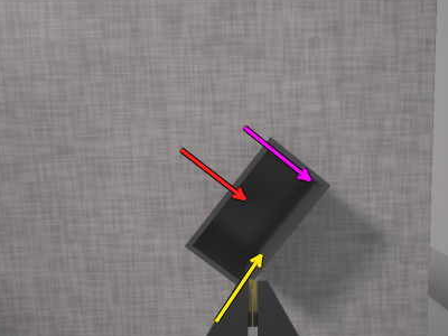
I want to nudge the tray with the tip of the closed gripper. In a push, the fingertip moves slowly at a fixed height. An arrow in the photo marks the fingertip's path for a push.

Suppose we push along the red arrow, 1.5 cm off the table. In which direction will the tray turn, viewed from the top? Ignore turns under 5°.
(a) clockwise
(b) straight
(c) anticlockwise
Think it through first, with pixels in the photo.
The push goes from [182, 150] to [243, 198].
In the photo, it goes mostly right.
The center of mass is at [257, 208].
The push's line passes through the center of mass.
Pushing right, through the center of mass, slides it with almost no turn.
Answer: b
